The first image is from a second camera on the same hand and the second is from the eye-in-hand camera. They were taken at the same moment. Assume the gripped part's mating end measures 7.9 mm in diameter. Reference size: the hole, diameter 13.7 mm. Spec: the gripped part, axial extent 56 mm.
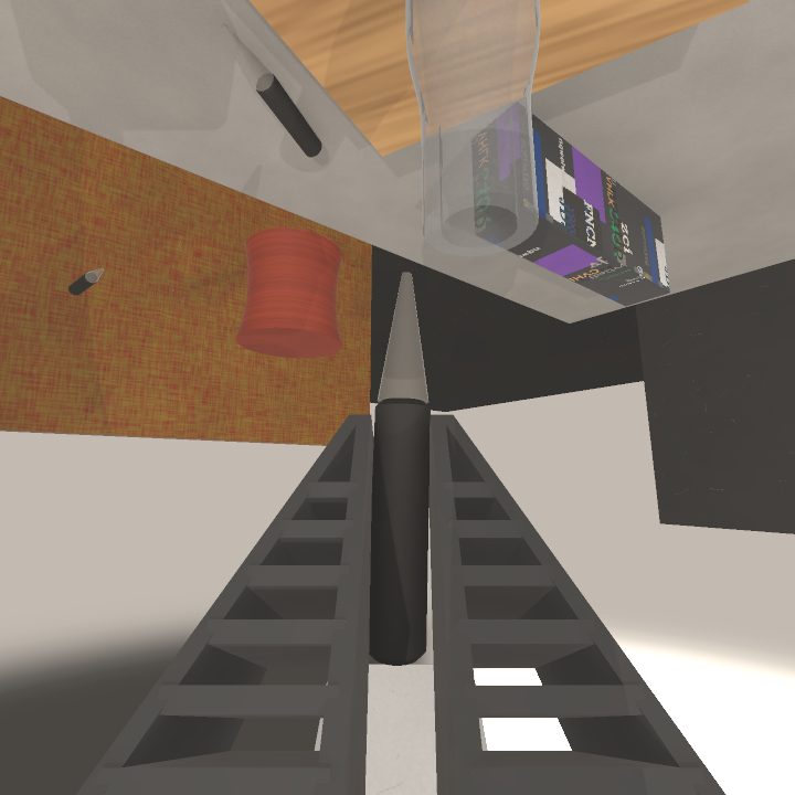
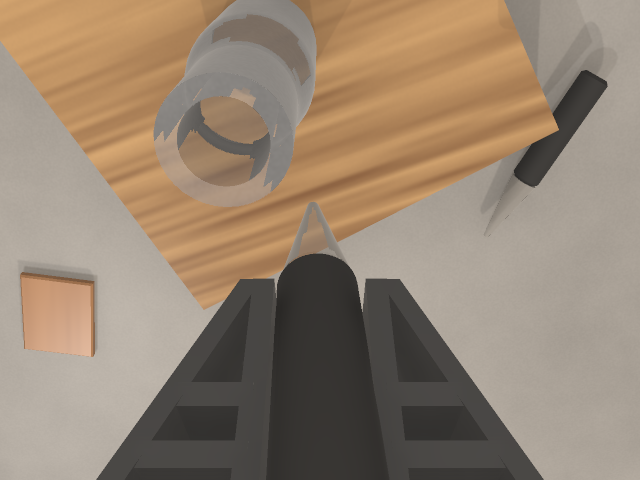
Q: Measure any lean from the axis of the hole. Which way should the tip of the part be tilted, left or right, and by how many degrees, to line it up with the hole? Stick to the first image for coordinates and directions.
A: Left, 2 degrees
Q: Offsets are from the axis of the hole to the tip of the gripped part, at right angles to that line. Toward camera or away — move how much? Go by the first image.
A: 6.7 mm away from the camera.
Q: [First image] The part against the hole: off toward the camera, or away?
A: toward the camera
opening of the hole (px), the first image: [479, 228]
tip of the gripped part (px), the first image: [406, 274]
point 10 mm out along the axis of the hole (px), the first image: [481, 280]
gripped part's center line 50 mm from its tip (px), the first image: [397, 606]
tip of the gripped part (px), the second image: [313, 207]
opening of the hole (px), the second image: [223, 142]
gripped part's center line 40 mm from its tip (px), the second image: [323, 403]
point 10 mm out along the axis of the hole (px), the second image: [213, 165]
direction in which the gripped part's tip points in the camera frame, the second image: [-0.03, -0.44, 0.90]
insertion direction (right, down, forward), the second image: [0.00, -0.44, 0.90]
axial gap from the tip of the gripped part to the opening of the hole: 1.14 cm
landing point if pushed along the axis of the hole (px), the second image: [313, 177]
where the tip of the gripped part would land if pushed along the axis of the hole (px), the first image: [406, 210]
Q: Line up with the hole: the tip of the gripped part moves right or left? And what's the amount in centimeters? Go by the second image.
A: left, 1.40 cm
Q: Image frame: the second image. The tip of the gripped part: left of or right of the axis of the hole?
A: right
